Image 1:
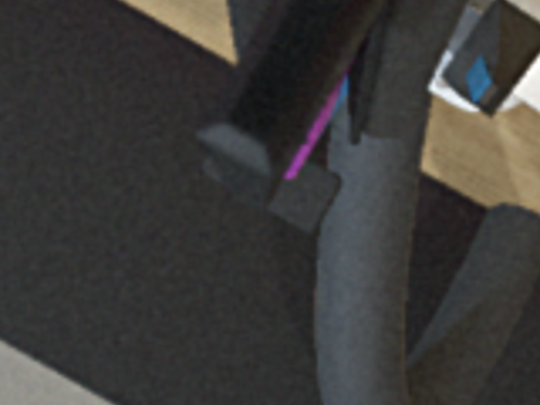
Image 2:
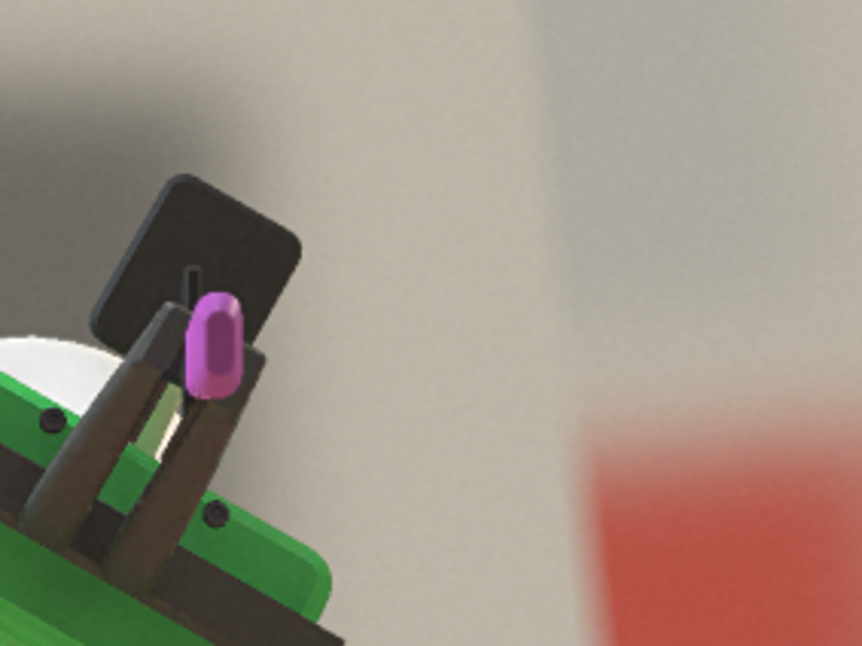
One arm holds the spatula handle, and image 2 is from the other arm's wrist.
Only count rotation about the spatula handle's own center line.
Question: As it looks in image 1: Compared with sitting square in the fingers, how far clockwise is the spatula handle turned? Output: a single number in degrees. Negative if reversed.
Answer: +30
